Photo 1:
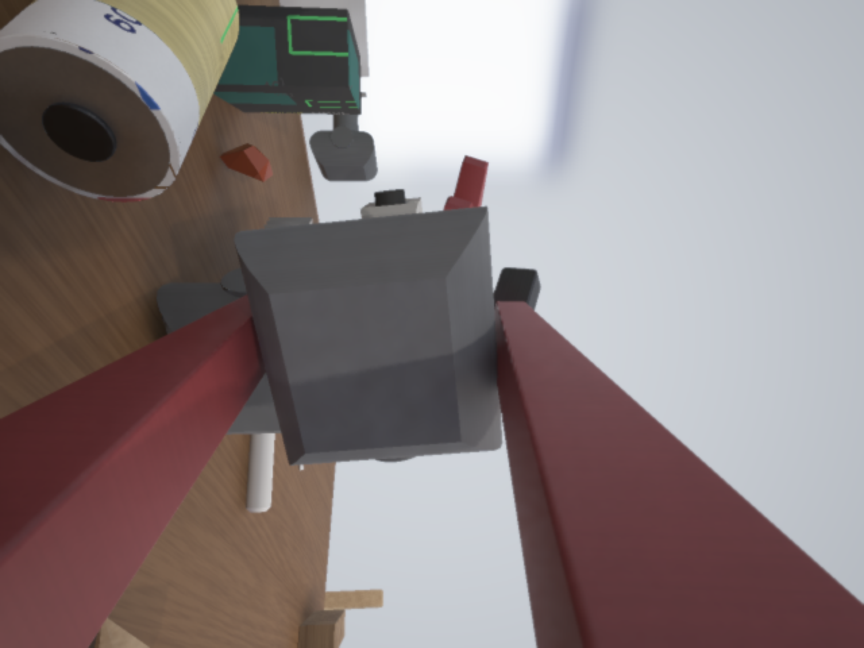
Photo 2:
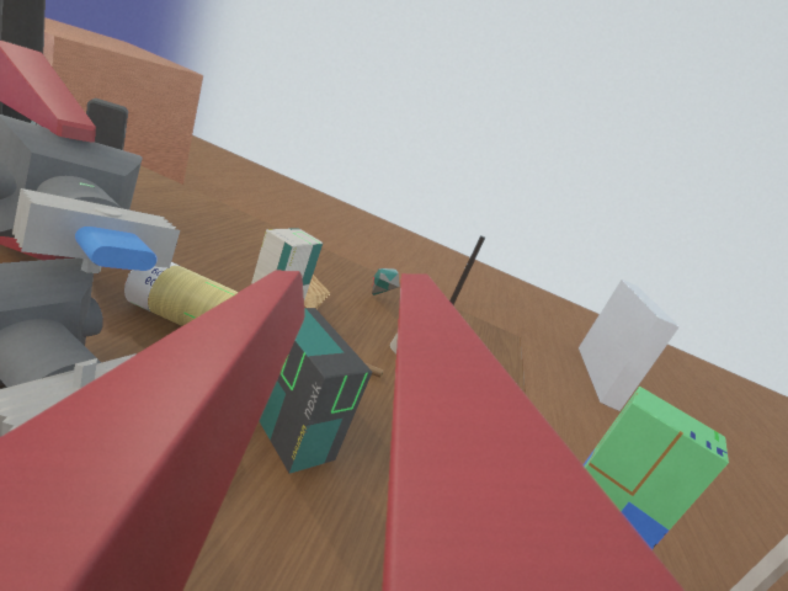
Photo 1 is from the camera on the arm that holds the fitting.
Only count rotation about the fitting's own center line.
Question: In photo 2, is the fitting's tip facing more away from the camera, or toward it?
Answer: Toward

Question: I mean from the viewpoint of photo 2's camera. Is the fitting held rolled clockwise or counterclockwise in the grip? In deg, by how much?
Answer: Clockwise, 7°

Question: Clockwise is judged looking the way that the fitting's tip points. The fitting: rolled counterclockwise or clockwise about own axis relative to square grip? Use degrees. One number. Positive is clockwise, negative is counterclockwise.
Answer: -7
